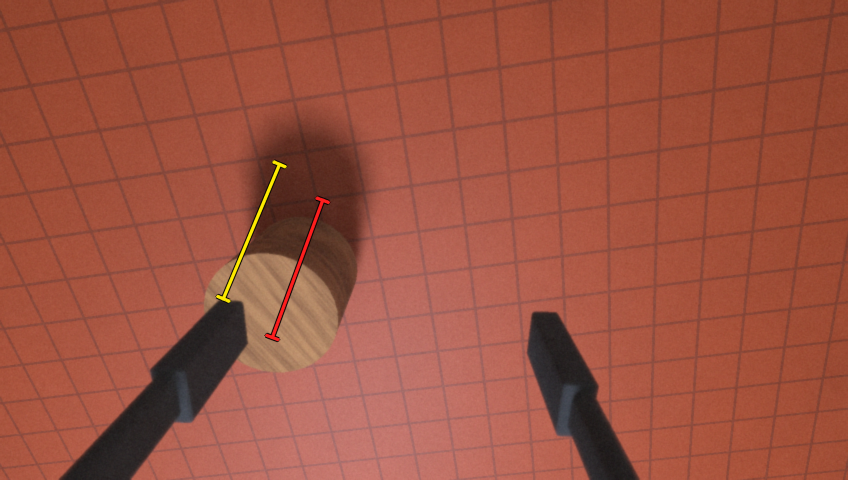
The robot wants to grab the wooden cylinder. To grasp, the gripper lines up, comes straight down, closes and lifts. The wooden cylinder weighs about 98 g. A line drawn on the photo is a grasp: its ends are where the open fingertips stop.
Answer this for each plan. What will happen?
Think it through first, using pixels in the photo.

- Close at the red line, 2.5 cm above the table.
Open fingertips: (272, 337) and (322, 200)
Way in: clear.
The fingers overlap it by 3.2 cm from their tips.
Width at the pads: 6.0 cm
Once gripped, the pads press on it head-on.
Weight: about 98 g
Center of mass: (289, 289), 0.1 cm horizontally from the middle of where it's gripped
The pads can hold that.
Answer: It's held firmly, and lifts cleanly.
